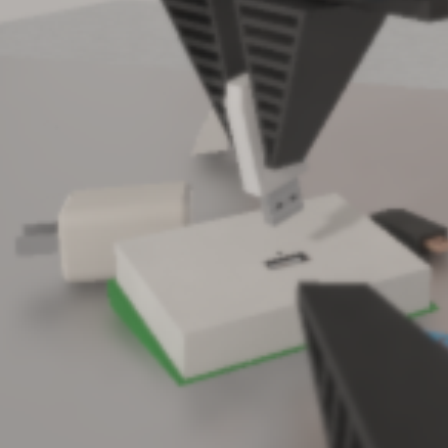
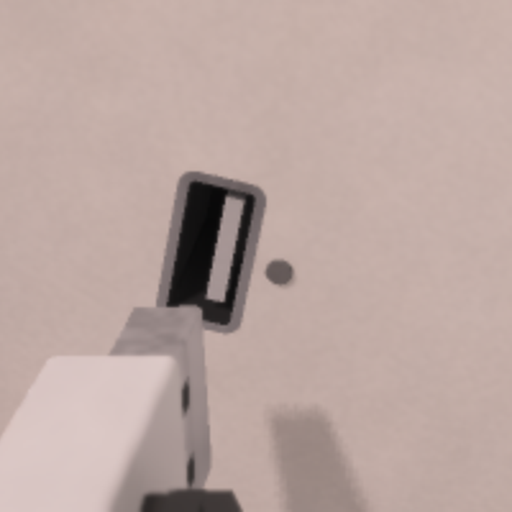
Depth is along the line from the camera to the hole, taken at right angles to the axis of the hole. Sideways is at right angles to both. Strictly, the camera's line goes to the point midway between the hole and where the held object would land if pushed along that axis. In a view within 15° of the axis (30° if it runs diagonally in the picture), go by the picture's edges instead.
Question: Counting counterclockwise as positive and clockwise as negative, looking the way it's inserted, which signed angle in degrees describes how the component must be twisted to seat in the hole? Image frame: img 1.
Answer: -14.8°
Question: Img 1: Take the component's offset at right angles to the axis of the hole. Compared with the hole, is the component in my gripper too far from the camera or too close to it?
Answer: It's too far from the camera.
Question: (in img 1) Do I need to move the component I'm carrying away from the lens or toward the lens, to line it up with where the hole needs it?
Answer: I need to move it toward the lens.
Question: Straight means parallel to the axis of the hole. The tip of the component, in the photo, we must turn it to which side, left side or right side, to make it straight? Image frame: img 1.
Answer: left
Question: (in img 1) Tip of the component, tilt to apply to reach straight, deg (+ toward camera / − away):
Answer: 4.6°
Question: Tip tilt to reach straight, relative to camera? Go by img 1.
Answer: 4.6° toward the camera.
